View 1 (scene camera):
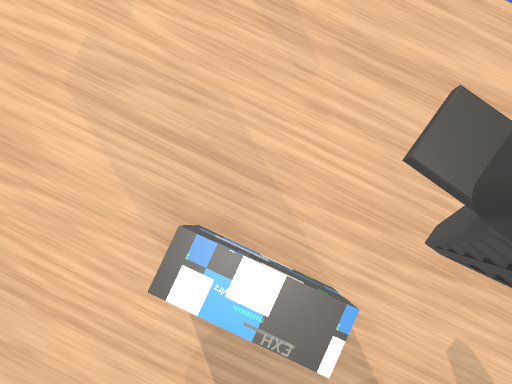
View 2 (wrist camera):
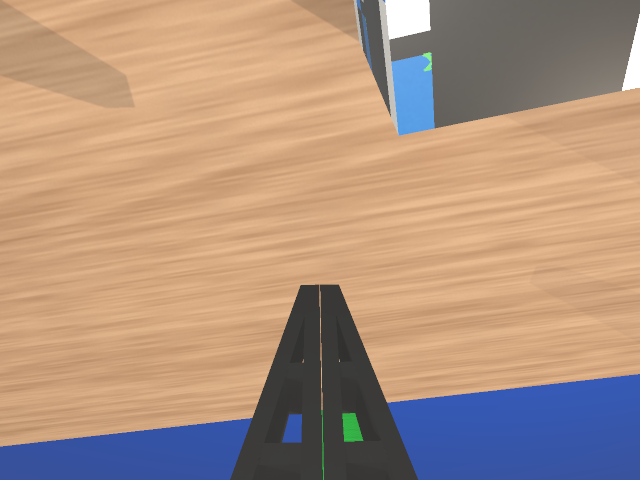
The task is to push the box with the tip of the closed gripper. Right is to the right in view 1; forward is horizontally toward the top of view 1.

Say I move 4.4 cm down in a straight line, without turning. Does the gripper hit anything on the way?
No.
